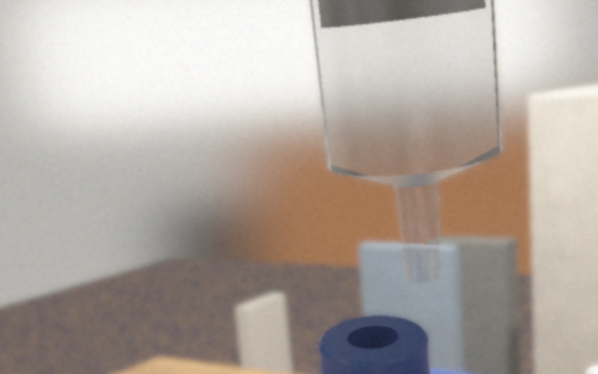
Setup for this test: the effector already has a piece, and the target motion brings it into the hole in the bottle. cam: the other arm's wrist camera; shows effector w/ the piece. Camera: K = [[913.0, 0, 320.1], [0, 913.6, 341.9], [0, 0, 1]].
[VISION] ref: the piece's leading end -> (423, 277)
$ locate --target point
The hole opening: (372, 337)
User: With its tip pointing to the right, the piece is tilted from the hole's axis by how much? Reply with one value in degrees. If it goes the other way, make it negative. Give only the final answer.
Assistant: 2
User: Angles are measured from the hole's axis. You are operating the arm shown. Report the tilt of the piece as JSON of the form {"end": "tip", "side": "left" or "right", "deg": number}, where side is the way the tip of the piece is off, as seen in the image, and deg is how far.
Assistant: {"end": "tip", "side": "right", "deg": 2}
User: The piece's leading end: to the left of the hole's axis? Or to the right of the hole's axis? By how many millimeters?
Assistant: right, 6.5 mm
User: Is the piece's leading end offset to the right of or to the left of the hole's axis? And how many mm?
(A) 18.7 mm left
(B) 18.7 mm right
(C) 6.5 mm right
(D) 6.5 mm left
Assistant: C
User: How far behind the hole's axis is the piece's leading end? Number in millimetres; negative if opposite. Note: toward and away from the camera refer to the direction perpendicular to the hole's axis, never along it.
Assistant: 15.6
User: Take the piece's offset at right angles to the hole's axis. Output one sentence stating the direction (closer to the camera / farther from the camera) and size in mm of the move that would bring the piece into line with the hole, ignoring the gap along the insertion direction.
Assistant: Move it 15.6 mm closer to the camera.
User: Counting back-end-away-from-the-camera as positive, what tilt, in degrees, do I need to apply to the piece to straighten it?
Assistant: -6 degrees
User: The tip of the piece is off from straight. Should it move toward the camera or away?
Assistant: away
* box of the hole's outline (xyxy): [347, 325, 398, 348]
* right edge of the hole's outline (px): (398, 335)
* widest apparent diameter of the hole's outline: 52 px
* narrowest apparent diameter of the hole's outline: 23 px
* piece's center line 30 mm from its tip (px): (403, 32)
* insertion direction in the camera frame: [0.09, 0.89, 0.44]
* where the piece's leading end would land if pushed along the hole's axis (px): (424, 280)
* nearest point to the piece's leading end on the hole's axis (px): (372, 334)
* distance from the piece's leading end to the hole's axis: 16.9 mm
